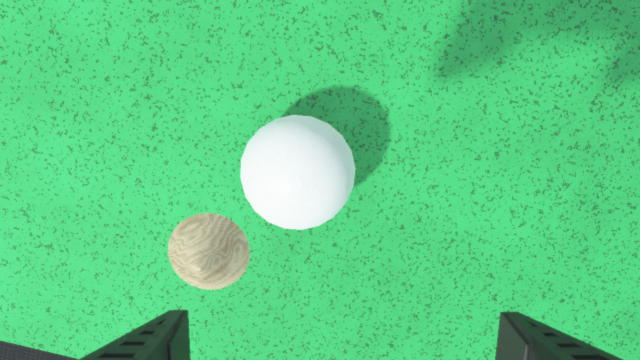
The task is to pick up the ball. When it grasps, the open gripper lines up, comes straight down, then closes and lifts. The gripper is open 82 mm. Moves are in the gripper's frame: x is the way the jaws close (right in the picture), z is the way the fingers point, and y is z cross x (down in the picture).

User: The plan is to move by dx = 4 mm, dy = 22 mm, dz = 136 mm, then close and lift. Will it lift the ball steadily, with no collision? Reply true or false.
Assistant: false
